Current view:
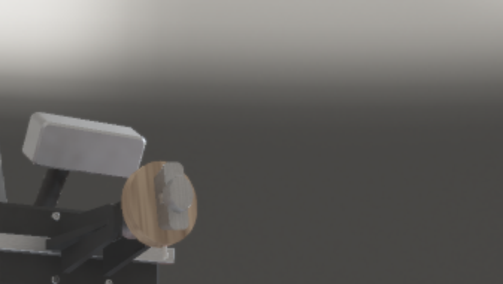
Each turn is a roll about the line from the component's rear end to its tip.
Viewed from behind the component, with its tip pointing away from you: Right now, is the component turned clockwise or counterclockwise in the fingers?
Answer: Clockwise

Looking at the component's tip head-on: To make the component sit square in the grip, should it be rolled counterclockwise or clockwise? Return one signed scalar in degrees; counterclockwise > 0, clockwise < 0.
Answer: -5.2
